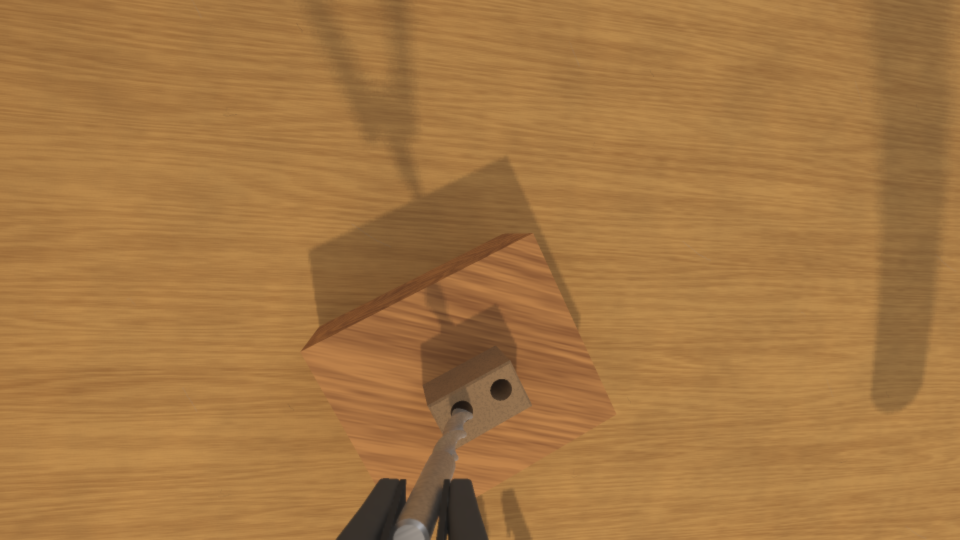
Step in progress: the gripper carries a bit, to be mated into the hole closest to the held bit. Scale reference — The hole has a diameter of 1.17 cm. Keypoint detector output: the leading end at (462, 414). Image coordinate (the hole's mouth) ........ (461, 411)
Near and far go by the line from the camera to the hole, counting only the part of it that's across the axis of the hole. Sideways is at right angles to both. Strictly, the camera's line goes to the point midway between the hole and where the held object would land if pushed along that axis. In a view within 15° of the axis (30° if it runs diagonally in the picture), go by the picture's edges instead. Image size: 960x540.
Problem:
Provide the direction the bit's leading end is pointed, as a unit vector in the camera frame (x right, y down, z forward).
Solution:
[0.09, 0.01, 1.00]

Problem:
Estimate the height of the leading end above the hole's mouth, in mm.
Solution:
3

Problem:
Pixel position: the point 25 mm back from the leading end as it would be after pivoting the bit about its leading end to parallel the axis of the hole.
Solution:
(471, 434)

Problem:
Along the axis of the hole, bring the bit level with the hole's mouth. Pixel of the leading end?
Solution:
(461, 411)

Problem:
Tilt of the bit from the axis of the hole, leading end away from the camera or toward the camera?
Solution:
away

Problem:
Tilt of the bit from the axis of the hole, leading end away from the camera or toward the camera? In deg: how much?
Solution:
11 deg away

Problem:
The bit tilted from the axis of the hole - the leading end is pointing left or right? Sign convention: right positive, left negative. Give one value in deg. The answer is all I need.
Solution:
13

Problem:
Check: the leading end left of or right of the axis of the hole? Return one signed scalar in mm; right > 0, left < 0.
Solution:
0

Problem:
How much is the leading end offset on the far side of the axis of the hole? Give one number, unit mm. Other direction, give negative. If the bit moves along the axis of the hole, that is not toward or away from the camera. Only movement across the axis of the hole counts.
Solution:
0
